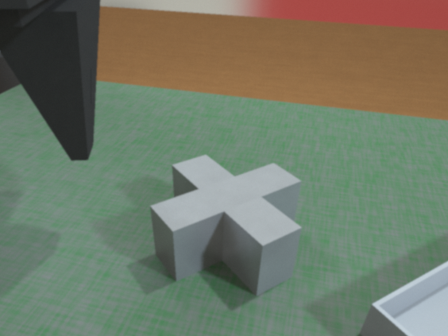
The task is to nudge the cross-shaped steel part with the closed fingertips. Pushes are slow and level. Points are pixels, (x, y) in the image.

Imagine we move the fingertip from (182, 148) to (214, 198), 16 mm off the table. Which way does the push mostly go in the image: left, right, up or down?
down

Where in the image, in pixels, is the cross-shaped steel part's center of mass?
(228, 217)

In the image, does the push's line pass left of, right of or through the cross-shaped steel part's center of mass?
Through it

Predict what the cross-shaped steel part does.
It slides along with almost no turn.
